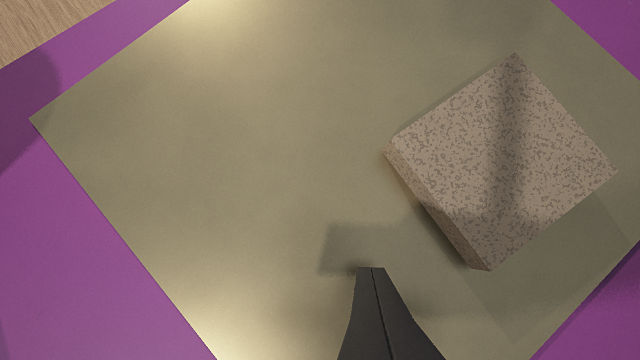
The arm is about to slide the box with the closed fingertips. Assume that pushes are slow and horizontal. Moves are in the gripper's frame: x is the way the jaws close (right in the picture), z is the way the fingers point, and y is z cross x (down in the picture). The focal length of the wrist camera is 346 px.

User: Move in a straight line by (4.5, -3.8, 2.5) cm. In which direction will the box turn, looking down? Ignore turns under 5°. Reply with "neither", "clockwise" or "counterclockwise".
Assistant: neither

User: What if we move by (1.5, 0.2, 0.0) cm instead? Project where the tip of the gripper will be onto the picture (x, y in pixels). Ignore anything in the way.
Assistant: (398, 275)
